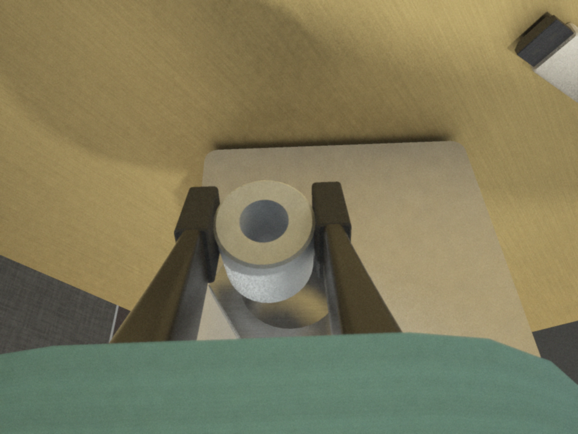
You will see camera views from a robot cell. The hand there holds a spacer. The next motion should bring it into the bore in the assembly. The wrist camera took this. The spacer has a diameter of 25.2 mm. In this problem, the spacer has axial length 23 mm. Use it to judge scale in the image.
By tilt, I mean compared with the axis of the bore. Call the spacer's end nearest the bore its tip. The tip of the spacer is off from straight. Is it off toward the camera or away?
away
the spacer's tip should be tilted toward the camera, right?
yes
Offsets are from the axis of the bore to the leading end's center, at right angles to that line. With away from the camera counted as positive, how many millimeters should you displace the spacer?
-2.1 mm
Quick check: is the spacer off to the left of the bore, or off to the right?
It's off to the left.
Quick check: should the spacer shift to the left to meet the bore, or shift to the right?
It should shift to the right.
